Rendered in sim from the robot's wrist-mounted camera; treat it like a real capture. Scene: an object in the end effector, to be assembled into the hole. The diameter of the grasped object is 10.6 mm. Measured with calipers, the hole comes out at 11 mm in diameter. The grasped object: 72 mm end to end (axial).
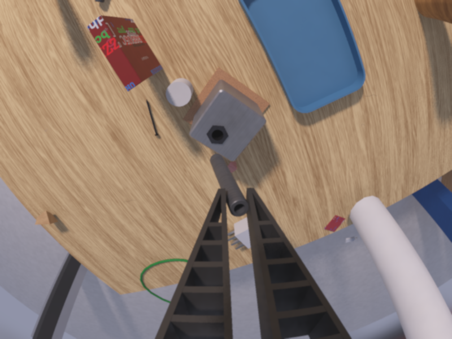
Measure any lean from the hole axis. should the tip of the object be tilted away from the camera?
no
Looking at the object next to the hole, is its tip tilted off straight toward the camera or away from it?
Its tip is tilted off away from the camera.
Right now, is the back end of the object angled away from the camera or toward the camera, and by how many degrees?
Toward the camera, 8 degrees
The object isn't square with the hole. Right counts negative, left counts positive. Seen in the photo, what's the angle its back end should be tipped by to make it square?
10°
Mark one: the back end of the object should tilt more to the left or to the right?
left
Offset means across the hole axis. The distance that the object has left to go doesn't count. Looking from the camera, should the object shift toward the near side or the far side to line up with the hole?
Near side
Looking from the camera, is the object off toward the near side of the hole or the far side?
Far side
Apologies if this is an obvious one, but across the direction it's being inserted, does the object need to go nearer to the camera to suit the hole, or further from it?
nearer
